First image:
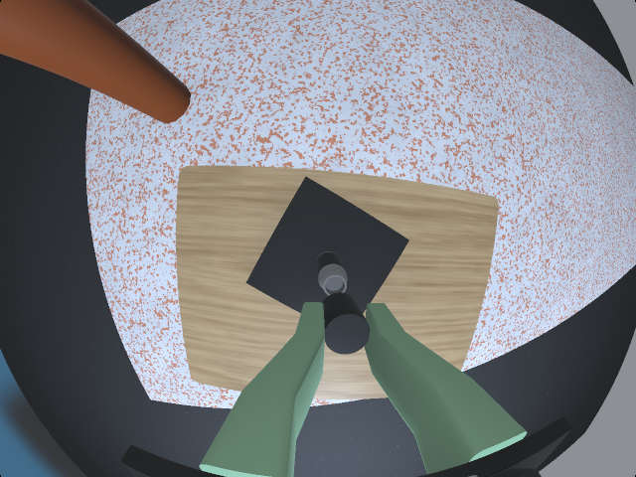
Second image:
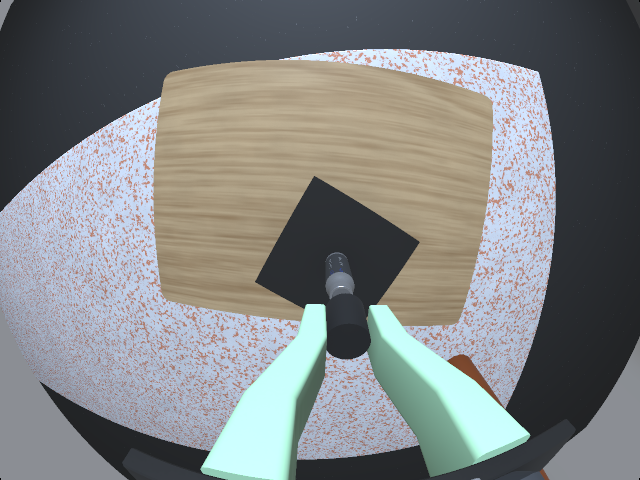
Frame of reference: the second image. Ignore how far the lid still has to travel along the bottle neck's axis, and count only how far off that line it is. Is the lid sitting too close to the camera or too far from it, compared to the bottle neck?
Too close
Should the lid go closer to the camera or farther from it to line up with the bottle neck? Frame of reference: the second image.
Farther
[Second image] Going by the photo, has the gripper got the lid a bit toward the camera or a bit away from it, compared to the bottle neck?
A bit toward the camera, 5.3 mm.
